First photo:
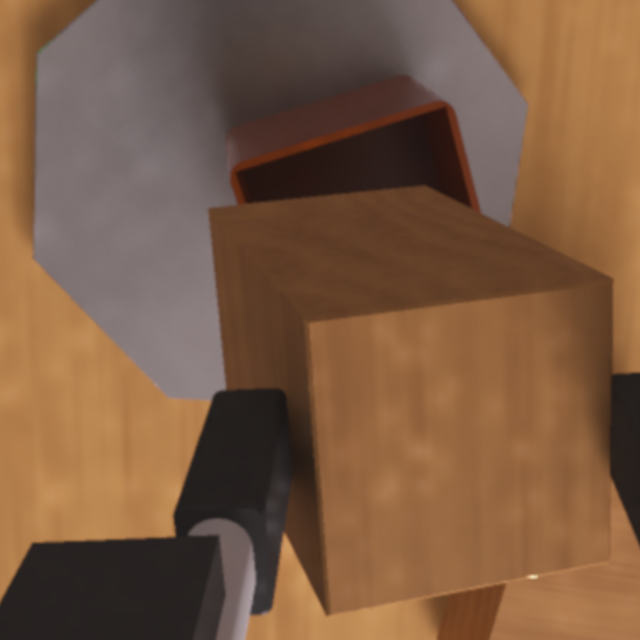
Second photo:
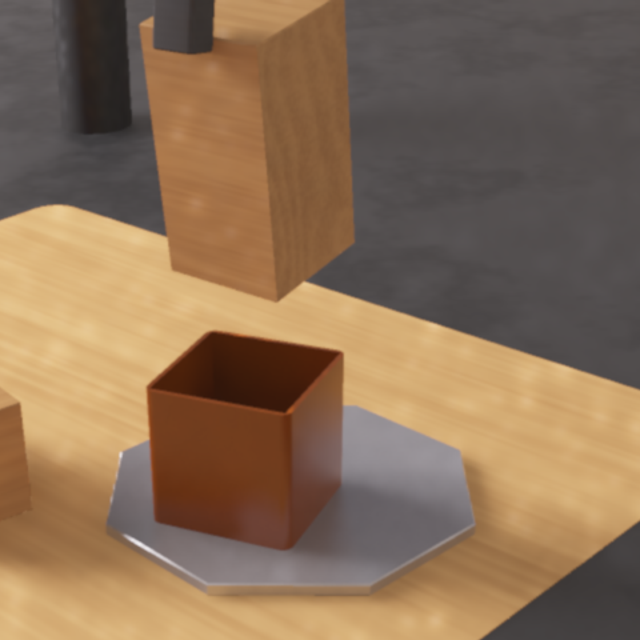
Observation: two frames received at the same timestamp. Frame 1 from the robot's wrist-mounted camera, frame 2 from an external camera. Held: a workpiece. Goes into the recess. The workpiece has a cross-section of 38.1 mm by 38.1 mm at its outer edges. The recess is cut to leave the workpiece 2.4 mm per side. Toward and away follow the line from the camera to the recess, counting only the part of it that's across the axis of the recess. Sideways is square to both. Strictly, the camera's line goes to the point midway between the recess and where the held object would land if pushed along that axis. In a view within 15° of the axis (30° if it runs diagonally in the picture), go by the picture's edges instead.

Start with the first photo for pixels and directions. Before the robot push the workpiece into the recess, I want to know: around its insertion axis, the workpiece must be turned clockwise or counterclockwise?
Counterclockwise
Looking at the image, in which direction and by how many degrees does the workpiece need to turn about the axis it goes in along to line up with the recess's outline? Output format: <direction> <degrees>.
counterclockwise 13.3
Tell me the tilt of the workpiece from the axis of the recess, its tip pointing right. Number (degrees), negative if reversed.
-8.5
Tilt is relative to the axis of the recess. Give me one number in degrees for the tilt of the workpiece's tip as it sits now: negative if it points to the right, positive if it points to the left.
+8.5°
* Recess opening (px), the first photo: (371, 241)
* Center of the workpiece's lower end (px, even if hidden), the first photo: (325, 303)
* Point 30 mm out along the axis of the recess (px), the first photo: (393, 282)
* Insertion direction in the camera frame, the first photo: [-0.14, -0.35, 0.93]
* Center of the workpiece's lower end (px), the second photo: (263, 257)
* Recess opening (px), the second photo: (246, 370)
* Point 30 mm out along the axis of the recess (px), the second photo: (244, 274)
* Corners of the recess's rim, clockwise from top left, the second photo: (148, 388), (212, 331), (340, 352), (285, 413)
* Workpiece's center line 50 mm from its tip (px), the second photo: (249, 93)
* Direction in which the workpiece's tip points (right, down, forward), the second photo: [0.11, 0.77, 0.63]
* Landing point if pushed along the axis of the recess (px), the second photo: (264, 353)
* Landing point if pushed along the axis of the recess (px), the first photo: (311, 259)
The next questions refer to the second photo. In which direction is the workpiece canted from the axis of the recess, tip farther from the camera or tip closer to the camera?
Farther
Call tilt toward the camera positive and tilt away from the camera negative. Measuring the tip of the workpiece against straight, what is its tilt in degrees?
-7.8°
